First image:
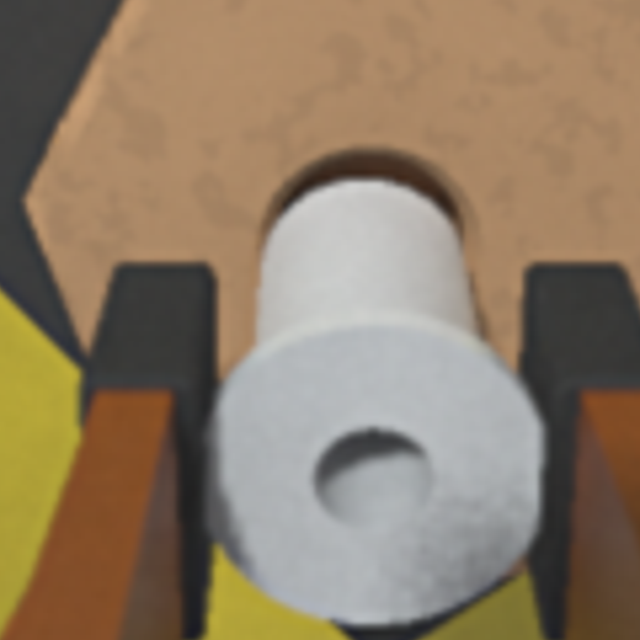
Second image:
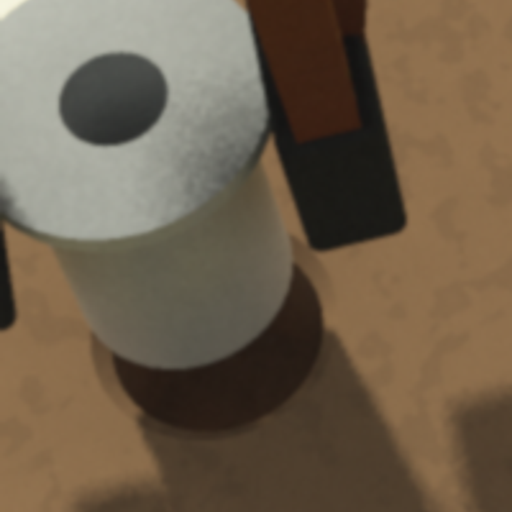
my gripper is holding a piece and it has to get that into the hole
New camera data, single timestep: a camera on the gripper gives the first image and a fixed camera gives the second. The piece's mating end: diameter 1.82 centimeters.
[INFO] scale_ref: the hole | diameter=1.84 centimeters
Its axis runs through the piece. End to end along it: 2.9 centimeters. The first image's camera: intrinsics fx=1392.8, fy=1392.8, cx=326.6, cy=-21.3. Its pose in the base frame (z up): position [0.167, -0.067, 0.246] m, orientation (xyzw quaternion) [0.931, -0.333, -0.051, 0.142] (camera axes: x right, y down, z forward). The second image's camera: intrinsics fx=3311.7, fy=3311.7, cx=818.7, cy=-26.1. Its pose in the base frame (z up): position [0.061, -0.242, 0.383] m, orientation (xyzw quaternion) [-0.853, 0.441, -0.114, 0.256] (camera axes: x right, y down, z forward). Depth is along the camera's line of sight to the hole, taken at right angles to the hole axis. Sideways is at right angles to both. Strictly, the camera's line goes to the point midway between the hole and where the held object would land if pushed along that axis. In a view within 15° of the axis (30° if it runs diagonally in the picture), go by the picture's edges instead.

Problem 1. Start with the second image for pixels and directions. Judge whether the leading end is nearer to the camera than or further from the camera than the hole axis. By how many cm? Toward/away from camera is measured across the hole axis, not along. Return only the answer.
further, 0.18 cm
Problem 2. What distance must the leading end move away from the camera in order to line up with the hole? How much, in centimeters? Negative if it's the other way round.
-0.18
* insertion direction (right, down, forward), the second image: [0.03, 0.54, 0.84]
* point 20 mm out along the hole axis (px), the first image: [376, 368]
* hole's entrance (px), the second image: [214, 326]
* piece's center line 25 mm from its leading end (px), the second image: [123, 123]
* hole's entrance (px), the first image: [369, 249]
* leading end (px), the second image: [185, 271]
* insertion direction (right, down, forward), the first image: [0.00, -0.30, 0.95]
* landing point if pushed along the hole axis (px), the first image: [361, 233]
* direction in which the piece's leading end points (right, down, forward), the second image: [0.03, 0.54, 0.84]
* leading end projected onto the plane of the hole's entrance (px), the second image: [202, 311]
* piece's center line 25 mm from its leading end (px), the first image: [371, 445]
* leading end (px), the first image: [363, 273]
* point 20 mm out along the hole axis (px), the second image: [169, 216]
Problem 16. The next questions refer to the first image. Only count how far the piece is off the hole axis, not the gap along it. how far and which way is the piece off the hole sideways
0.7 mm left
